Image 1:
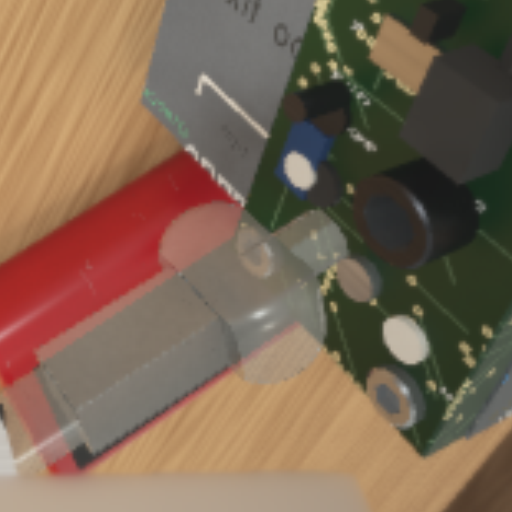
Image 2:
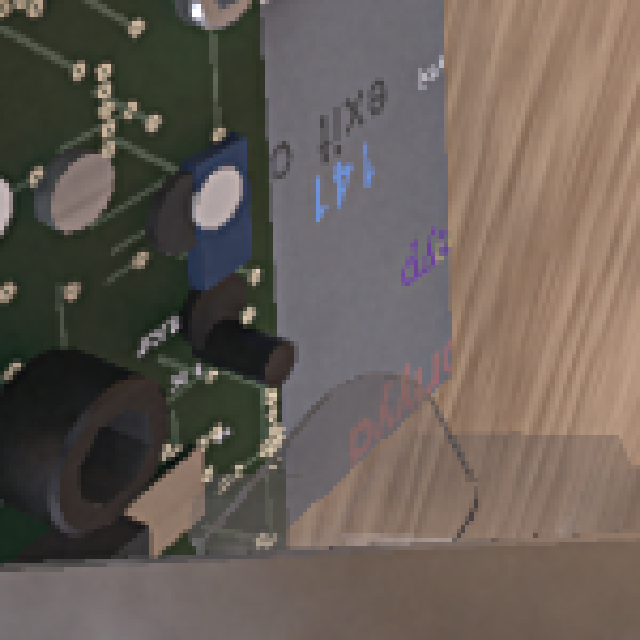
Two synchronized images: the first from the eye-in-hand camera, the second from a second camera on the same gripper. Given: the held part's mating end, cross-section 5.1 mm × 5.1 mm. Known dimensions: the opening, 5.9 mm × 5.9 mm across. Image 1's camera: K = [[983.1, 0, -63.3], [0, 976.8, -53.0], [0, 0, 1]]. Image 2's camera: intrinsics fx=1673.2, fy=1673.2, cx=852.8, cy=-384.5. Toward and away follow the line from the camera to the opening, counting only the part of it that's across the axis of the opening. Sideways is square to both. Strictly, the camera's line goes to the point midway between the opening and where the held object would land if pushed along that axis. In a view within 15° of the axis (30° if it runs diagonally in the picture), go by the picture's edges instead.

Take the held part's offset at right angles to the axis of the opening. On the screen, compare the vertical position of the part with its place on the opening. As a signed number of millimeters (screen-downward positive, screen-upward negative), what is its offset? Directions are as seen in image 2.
+1 mm
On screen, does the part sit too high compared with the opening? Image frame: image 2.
No
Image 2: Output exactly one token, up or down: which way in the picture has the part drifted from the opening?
down
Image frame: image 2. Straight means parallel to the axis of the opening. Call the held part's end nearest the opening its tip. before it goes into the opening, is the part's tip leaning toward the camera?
no
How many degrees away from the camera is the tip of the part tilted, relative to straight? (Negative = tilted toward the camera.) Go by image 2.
15°
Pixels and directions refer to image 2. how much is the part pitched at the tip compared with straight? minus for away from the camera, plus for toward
-15°
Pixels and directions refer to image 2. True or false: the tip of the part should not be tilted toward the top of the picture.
False
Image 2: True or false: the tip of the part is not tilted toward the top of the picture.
True
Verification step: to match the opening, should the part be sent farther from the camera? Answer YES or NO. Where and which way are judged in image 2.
NO
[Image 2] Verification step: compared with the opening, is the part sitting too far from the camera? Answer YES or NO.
YES
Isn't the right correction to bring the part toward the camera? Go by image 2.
Yes
